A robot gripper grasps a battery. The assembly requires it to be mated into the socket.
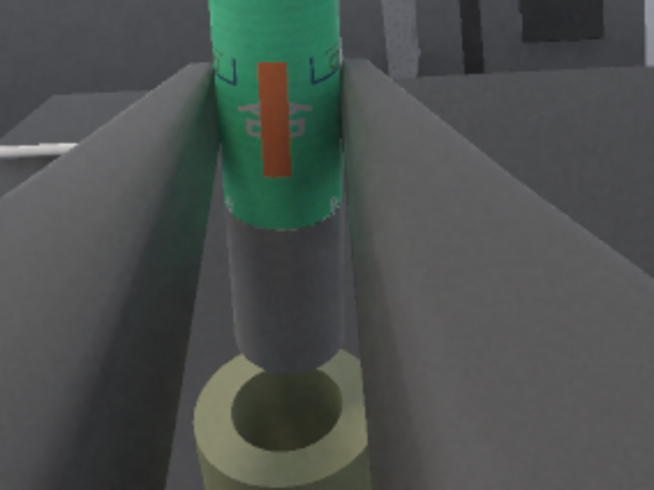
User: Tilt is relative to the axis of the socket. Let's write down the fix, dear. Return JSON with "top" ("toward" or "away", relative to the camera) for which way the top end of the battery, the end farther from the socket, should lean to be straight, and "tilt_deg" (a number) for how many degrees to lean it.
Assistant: {"top": "away", "tilt_deg": 5}
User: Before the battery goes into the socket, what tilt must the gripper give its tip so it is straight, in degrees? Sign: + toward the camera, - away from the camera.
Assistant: +5°
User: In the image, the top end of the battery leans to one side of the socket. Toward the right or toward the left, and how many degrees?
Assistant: Toward the right, 5°
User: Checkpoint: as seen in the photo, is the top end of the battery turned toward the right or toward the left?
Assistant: right
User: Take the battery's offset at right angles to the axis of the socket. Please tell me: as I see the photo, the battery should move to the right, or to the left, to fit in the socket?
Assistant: To the left
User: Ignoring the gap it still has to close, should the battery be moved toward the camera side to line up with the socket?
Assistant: Yes
